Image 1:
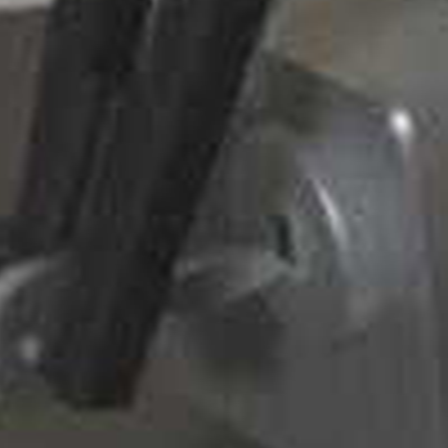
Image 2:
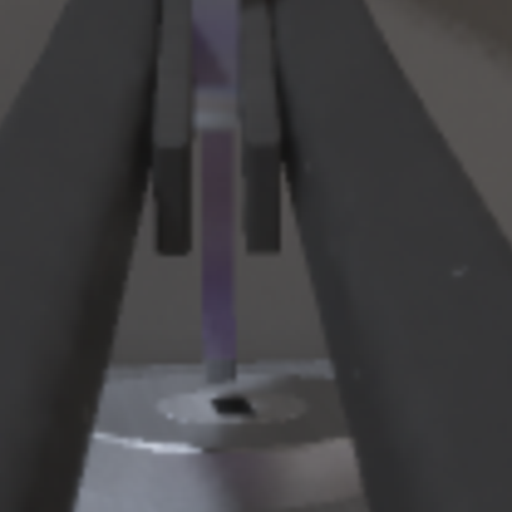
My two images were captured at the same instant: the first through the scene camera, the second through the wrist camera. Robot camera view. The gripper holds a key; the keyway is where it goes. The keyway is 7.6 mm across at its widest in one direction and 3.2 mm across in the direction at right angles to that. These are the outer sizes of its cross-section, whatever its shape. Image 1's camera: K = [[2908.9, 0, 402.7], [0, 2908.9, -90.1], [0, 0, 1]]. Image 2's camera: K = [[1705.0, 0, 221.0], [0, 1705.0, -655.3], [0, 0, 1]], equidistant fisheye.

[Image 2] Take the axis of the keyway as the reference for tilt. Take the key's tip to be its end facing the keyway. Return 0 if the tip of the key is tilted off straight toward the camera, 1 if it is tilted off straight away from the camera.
1

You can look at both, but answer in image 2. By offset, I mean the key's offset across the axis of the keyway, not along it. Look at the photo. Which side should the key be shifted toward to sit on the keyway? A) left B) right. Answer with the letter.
B

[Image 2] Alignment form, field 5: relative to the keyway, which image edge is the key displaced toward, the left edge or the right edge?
Left edge

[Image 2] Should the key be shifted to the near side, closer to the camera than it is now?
Yes

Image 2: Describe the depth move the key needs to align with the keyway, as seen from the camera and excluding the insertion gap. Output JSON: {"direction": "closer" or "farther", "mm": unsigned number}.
{"direction": "closer", "mm": 3}
